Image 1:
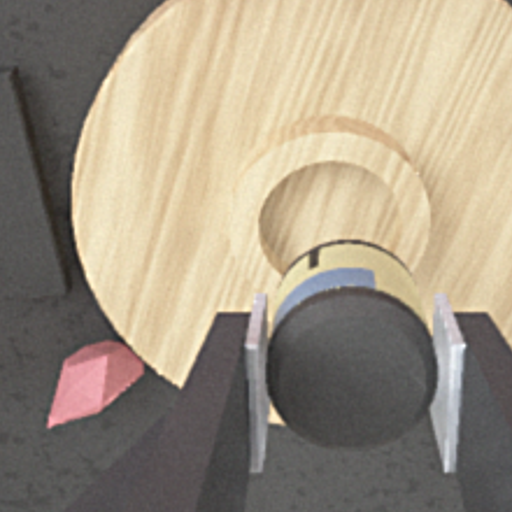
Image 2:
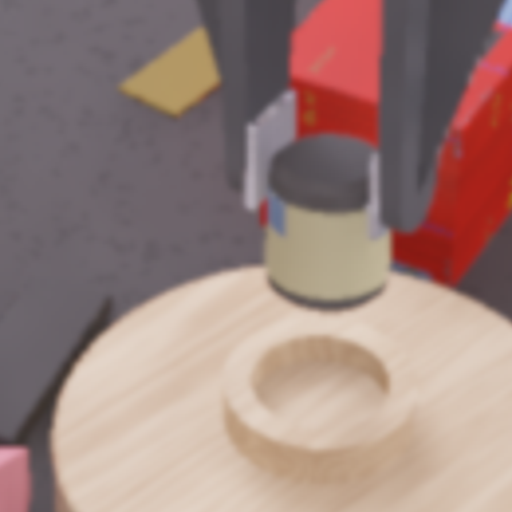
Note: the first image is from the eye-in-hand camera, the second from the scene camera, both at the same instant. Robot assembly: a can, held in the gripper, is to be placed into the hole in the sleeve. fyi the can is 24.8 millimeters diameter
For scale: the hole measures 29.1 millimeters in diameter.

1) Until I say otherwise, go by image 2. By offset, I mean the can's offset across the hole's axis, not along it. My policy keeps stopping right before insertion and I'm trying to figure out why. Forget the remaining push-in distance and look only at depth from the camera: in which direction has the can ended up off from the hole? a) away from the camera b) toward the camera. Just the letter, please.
b
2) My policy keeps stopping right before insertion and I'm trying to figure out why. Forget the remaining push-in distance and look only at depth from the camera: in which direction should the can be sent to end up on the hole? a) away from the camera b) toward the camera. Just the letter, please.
a
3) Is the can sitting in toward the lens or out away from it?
in
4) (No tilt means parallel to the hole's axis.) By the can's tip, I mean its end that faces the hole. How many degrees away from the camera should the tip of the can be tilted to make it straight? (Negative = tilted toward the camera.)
11°
